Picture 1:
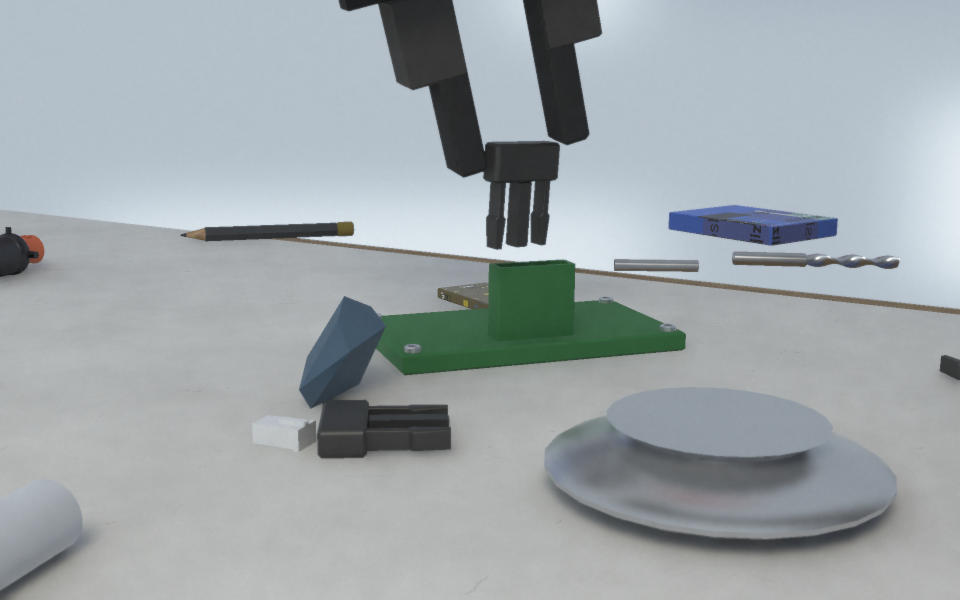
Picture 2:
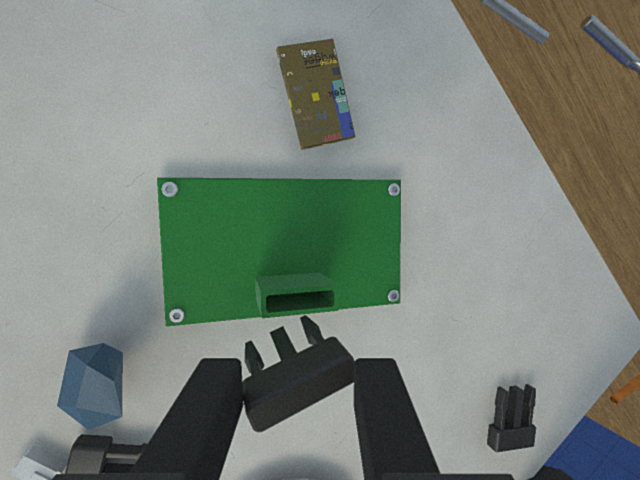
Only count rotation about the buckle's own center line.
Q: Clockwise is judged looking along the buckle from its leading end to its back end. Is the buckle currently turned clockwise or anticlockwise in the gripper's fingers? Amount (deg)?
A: Clockwise, 19.5°
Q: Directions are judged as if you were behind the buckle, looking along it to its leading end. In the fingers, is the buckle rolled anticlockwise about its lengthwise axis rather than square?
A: Yes
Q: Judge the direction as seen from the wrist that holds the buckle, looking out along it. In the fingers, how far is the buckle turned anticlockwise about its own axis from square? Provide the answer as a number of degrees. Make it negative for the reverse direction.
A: 19.5
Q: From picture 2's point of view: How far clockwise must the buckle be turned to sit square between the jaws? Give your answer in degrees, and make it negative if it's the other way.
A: 19.5
